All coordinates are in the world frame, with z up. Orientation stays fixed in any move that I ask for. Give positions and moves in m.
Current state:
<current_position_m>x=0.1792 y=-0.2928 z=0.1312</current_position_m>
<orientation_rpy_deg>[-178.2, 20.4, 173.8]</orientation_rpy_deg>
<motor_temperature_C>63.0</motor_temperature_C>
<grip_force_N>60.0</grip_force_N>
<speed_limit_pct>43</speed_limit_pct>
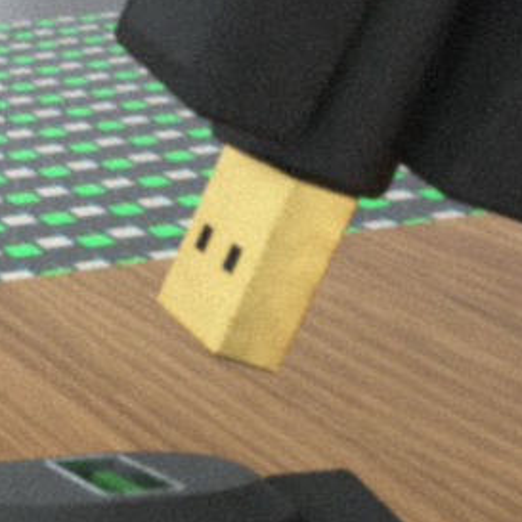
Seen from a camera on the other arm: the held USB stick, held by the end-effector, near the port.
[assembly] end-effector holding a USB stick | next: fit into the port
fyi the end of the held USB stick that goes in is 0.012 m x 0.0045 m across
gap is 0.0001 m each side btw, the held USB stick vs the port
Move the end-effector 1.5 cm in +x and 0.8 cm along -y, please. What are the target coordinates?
x=0.1942 y=-0.3008 z=0.1312
